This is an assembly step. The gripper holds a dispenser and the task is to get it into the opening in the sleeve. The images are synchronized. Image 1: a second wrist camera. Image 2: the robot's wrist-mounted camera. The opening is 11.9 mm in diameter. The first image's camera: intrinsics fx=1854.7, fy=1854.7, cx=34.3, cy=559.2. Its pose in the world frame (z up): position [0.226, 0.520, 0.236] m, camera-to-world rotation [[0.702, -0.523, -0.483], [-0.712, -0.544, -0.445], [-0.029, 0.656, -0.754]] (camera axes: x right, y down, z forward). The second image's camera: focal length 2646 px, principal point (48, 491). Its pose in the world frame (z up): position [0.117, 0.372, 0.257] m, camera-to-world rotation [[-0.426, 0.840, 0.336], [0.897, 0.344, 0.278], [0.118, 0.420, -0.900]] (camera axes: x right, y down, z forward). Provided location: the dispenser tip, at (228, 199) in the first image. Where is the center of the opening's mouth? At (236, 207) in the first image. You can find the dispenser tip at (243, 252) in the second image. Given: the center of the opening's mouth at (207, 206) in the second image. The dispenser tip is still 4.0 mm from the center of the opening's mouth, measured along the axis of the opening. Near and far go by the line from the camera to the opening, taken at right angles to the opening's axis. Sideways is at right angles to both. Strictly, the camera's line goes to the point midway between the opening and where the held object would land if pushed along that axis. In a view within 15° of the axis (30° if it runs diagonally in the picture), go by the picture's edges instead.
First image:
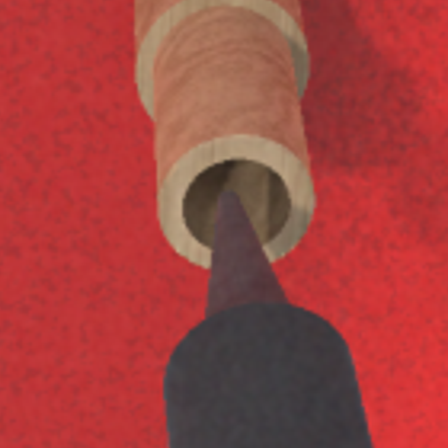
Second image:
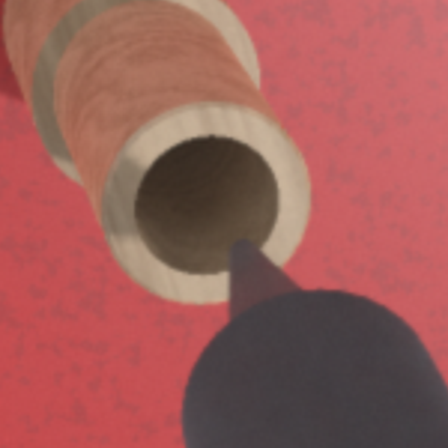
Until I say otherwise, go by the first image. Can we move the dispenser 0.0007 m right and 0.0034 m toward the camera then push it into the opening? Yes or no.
No. That move goes the wrong way. Tilt the dispenser's back end 2° left, pivoting on its leading end. Move the dispenser 0.0007 m right and 0.0034 m away from the camera. Then guide it straight in.
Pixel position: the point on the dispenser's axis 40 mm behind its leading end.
(266, 431)
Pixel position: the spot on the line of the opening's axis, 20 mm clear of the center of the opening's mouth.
(246, 308)
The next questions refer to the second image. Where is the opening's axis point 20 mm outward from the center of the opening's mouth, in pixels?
(254, 293)
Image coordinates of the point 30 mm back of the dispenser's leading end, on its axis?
(305, 398)
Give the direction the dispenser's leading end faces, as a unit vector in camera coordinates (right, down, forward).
[-0.08, -0.42, 0.91]
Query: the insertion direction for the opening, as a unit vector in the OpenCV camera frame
[-0.12, -0.42, 0.90]
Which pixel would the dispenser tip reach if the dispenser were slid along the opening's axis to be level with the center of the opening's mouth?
(233, 235)
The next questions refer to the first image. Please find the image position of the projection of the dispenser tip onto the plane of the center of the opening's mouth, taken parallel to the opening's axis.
(226, 180)
